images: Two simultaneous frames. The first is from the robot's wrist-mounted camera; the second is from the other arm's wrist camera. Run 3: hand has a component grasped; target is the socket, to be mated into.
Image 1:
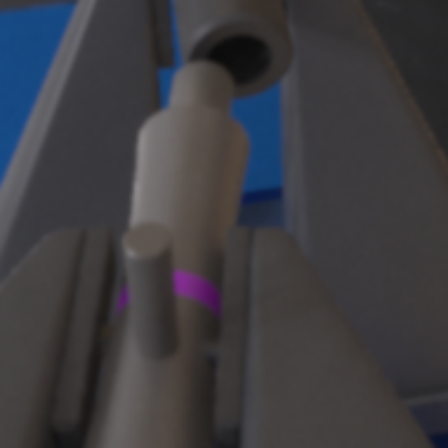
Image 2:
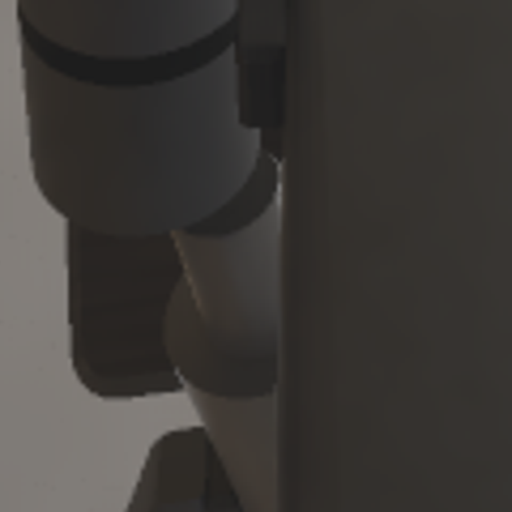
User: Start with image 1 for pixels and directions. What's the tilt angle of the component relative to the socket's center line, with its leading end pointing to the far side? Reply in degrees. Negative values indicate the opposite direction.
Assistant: 2
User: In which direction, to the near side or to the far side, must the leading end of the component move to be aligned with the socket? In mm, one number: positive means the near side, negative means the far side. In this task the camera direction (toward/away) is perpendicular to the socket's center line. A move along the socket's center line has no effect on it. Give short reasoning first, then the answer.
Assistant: Leading end at [203, 83], socket at [239, 60]
Gap along the axis ≈ 1.1 mm
Pushed straight in, it lands at [202, 74]
Its miss has a component of 6.5 px to the far side
Scale that way ≈ 9.74 px/mm
Offset = 6.5 / 9.74 = 0.7 mm
Final answer: 0.7
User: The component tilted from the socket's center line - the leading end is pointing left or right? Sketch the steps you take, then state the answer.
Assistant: Leading end at [203, 83]
30 mm back along its center line: [153, 429]
If it were straight, that would be at [259, 422]
The difference has a component of 105.6 px left
At about 17.78 px/mm, that's 105.6 / 17.78 = 5.9 mm
Its tail end leans asin(5.9 / 30) = 11° that way, so its leading end points right
Final answer: right
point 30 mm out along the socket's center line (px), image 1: [306, 388]
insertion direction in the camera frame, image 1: [-0.22, -0.60, 0.77]
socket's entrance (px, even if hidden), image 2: [147, 150]
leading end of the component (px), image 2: [222, 188]
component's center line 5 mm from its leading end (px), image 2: [251, 275]
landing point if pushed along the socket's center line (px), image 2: [222, 168]
